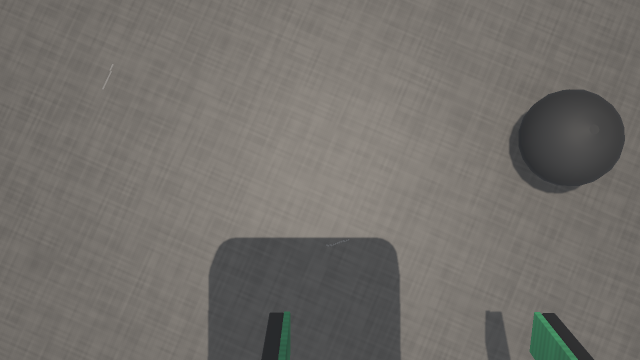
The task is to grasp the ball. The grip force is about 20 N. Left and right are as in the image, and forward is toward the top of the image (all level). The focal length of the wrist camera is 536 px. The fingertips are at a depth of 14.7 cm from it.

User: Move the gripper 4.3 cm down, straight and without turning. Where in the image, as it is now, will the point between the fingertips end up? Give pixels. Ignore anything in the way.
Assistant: [390, 307]

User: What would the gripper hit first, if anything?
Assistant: Nothing

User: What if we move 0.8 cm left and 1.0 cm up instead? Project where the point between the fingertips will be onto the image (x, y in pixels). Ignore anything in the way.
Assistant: [385, 338]
